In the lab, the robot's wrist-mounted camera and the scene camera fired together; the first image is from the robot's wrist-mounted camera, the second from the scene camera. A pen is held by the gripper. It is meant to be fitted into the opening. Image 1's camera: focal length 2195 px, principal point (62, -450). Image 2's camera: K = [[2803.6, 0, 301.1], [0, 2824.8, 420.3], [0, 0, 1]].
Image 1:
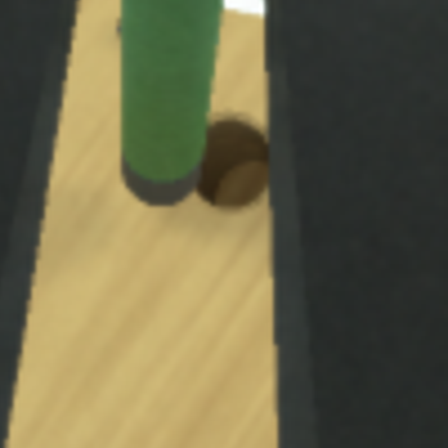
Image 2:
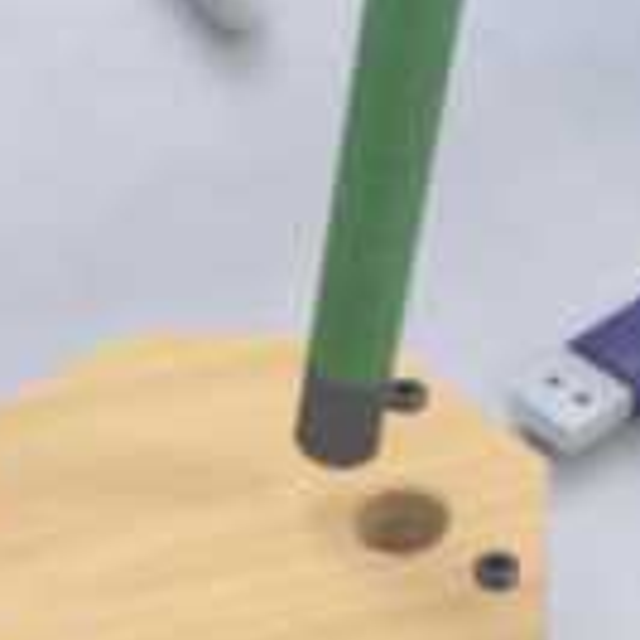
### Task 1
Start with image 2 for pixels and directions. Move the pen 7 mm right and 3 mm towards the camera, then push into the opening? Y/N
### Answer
No. Tilt the pen's upper end 9° left and 3° away from the camera, pivoting on its leading end. Then make that move, and push it straight in.
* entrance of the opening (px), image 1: (228, 162)
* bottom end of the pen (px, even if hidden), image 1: (160, 167)
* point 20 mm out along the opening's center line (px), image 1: (207, 130)
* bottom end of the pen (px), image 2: (335, 445)
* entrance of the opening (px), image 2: (400, 516)
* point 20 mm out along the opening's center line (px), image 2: (395, 374)
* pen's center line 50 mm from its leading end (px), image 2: (401, 69)
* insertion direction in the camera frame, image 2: [0.05, 0.75, 0.65]
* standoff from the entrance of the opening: 8 mm
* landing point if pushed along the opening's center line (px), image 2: (338, 501)
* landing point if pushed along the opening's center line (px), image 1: (170, 179)

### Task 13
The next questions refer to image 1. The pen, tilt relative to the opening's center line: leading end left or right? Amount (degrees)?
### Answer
left, 9°
